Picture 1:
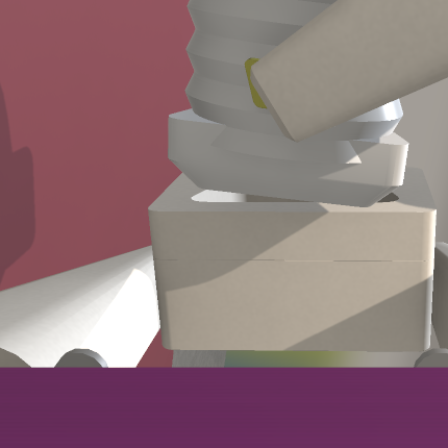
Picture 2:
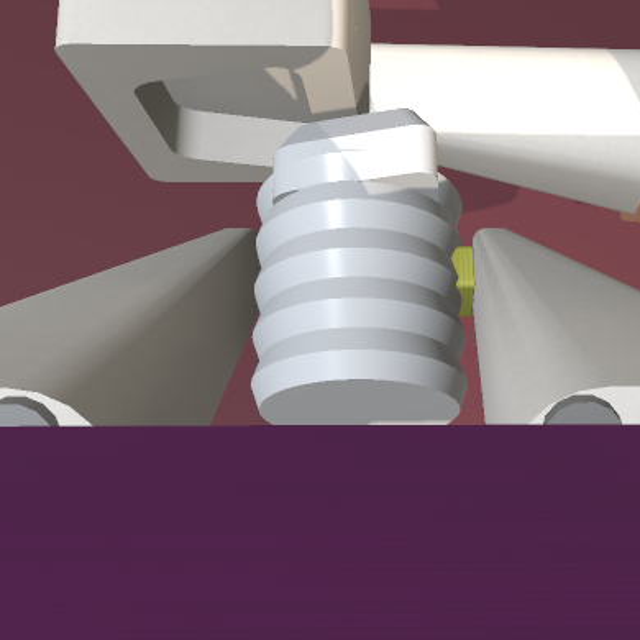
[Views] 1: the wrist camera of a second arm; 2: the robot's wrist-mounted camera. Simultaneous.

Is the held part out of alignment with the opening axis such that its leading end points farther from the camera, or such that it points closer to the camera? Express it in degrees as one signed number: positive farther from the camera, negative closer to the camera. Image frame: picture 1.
2
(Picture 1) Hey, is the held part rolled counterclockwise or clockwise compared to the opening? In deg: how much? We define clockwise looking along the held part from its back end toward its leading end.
0°
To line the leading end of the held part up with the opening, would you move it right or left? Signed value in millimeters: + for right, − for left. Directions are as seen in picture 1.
1.6
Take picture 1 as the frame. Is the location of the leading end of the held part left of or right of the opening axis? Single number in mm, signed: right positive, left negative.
-1.6
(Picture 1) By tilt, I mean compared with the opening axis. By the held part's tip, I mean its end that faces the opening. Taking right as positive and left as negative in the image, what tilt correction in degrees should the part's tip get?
6°
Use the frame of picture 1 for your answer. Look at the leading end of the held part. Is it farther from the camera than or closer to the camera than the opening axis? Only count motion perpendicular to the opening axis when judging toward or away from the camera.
closer
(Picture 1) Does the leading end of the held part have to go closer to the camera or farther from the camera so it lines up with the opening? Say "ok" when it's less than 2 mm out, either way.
farther
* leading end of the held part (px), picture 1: [288, 184]
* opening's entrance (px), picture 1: [298, 186]
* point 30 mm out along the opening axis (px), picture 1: [293, 1]
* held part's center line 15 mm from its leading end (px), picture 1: [296, 83]
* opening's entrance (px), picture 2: [234, 124]
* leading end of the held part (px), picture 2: [360, 158]
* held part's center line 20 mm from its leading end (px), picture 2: [360, 311]
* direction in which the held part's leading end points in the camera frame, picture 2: [-0.03, -0.94, 0.33]
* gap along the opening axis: 4.3 mm
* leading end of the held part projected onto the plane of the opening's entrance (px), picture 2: [360, 126]
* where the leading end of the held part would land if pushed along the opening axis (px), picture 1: [288, 212]
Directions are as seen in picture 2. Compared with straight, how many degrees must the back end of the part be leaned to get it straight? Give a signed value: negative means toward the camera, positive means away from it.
+7°
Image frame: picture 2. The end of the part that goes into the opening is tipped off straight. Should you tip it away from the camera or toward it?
toward
